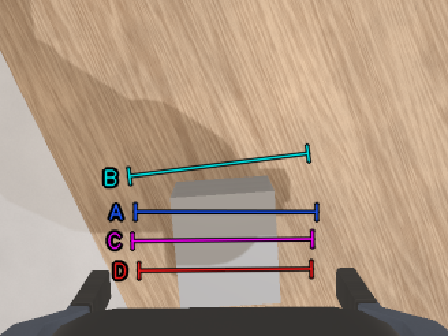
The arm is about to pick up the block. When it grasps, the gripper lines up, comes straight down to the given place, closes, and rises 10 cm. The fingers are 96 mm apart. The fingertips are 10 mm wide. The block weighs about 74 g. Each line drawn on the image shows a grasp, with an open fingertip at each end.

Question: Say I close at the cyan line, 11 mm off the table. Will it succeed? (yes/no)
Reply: no
